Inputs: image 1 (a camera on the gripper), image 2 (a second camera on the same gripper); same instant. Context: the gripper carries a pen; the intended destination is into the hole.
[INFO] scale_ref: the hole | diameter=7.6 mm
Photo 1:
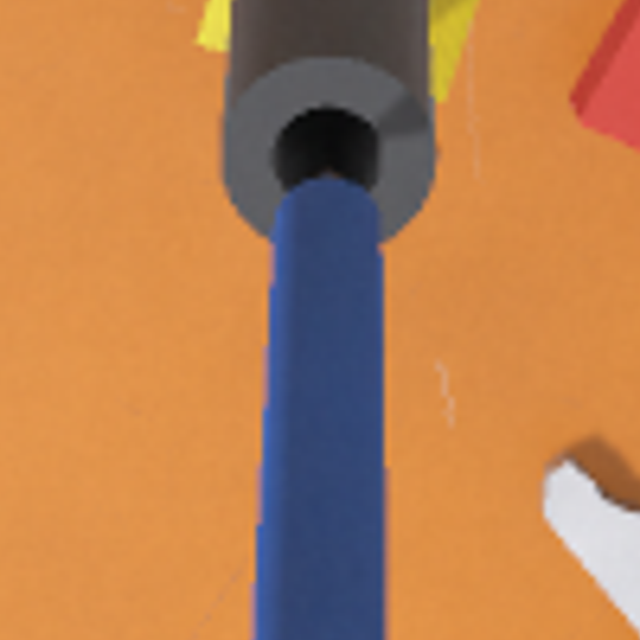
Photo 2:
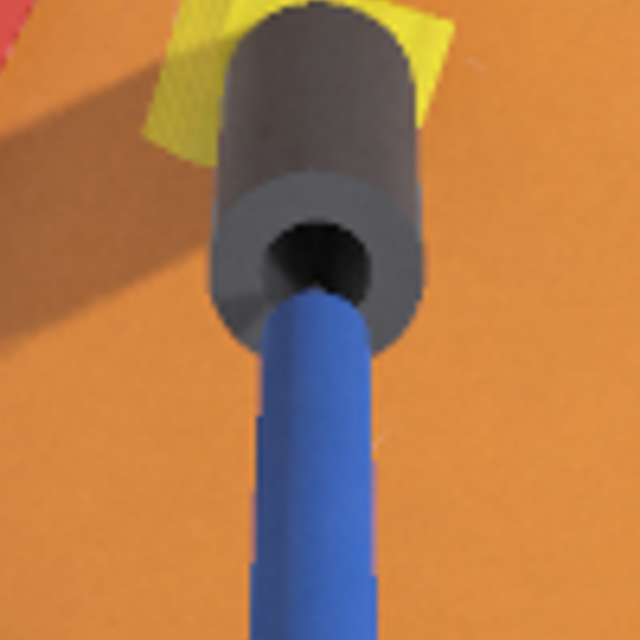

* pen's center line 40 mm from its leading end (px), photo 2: (313, 560)
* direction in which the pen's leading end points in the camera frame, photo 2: [-0.06, -0.41, 0.91]
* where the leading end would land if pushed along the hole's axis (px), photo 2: (315, 273)
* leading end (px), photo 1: (328, 173)
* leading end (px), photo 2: (315, 289)

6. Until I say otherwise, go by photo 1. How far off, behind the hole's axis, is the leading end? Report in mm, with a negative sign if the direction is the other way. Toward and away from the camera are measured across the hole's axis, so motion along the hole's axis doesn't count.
-0.1
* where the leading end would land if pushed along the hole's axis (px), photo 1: (329, 157)
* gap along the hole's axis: 2.7 mm

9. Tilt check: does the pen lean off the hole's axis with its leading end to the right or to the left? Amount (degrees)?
0°
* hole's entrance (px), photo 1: (328, 158)
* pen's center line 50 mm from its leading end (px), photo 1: (321, 537)
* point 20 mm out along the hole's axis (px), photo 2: (314, 395)
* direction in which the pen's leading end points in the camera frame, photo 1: [-0.06, -0.42, 0.91]
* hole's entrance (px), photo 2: (316, 273)

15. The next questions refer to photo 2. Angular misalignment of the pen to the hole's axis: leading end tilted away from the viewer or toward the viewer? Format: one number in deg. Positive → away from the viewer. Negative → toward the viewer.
0

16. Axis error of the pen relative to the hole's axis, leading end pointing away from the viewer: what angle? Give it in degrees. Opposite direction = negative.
0
